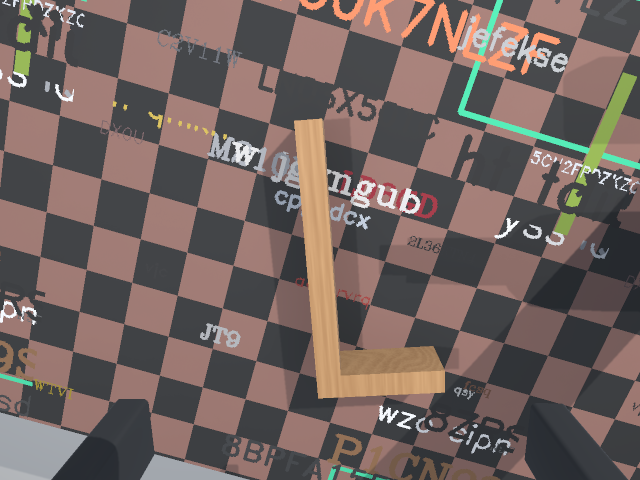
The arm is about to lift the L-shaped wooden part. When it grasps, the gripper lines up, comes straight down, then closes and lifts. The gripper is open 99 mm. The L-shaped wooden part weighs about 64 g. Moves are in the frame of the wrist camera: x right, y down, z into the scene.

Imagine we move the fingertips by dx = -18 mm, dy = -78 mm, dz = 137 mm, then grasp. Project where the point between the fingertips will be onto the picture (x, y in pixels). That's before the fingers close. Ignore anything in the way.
(297, 192)

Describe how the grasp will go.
It's held firmly, and lifts cleanly.

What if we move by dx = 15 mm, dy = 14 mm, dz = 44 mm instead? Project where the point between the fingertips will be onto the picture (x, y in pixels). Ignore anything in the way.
(373, 414)

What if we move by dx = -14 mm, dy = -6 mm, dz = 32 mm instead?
(290, 369)

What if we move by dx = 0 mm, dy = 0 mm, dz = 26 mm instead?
(333, 393)

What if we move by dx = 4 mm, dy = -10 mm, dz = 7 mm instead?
(348, 381)

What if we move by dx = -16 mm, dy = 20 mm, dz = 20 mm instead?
(284, 466)

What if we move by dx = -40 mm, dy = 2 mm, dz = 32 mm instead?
(214, 392)

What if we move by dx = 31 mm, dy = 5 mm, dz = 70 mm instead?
(402, 367)
